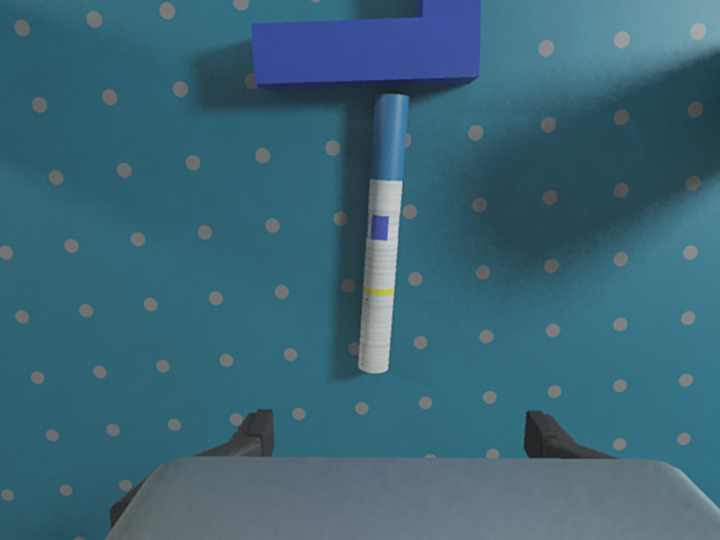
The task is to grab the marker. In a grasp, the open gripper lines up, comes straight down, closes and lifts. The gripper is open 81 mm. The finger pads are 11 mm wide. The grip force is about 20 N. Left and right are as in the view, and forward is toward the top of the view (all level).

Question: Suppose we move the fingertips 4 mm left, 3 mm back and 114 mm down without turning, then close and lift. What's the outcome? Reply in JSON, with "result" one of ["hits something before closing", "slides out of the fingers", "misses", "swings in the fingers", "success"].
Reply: {"result": "success"}

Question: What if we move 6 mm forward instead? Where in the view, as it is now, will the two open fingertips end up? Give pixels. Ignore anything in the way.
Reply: [273, 410] and [525, 411]

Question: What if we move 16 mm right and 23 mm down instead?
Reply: [327, 396] and [547, 396]
